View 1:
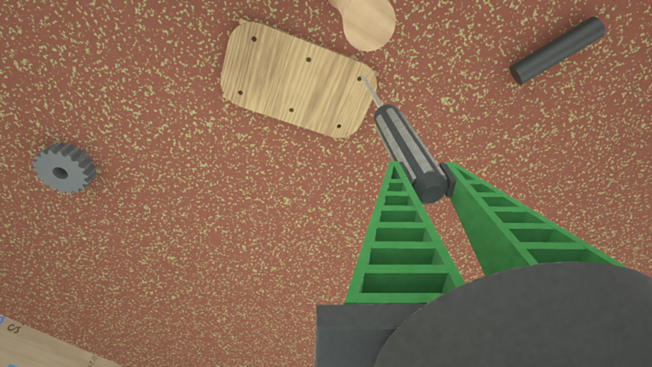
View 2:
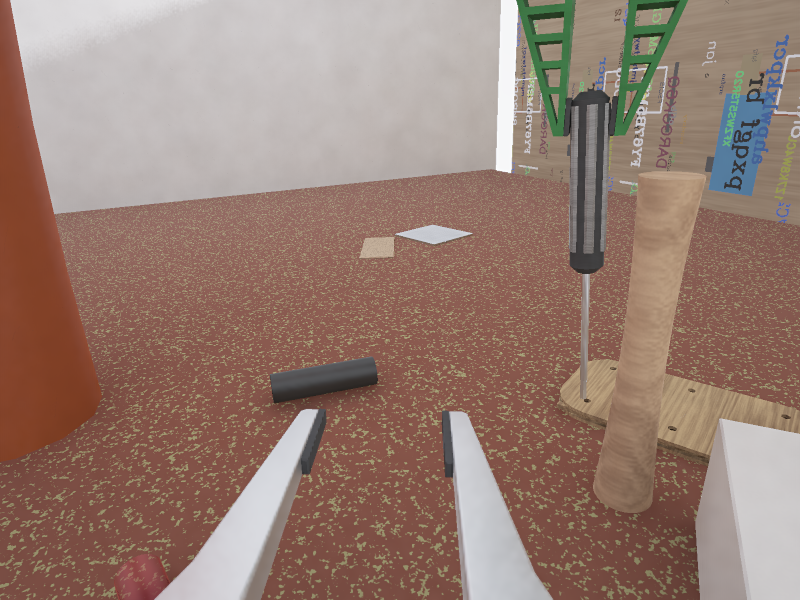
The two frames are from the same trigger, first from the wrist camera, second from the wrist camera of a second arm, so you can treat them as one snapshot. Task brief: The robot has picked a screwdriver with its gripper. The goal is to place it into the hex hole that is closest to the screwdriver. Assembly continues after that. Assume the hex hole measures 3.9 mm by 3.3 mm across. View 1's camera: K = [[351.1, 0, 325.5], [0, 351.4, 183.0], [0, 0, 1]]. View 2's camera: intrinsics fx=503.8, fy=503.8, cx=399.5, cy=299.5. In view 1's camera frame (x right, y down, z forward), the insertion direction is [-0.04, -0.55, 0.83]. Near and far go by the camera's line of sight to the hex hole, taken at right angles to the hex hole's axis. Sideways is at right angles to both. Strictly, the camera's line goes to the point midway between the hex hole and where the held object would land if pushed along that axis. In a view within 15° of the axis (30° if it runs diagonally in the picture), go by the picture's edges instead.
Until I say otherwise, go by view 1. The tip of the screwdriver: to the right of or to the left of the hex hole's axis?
right

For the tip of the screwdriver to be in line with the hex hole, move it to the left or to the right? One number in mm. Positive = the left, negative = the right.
+3

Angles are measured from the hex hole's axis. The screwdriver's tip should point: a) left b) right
b

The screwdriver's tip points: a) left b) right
a

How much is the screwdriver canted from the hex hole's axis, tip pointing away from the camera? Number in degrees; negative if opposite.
-2.9

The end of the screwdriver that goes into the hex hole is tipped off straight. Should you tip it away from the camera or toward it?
away

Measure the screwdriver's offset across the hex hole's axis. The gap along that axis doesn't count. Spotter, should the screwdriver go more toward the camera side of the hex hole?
No

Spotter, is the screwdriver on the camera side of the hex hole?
Yes

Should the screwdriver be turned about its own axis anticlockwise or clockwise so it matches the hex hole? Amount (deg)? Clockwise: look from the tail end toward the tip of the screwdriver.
Hard to tell from this view: probably between 61.0 degrees clockwise and 12.0 degrees clockwise. I'd look again from closer, or from another side.
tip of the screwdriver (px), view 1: (362, 76)
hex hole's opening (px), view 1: (359, 78)
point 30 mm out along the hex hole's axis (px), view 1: (365, 93)
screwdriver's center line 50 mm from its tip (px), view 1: (379, 105)
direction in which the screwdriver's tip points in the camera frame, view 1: [-0.10, -0.57, 0.82]
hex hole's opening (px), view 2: (586, 400)
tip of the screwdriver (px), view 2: (583, 398)
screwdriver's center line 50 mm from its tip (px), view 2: (585, 299)
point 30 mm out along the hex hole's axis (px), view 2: (593, 344)
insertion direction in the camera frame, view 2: [0.04, 0.93, 0.37]
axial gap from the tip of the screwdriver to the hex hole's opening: 2 mm
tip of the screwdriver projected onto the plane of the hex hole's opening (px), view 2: (582, 402)
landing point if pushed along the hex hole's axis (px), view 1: (362, 75)

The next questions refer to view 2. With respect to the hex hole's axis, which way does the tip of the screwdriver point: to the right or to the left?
right

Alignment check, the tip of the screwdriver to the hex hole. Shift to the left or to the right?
right
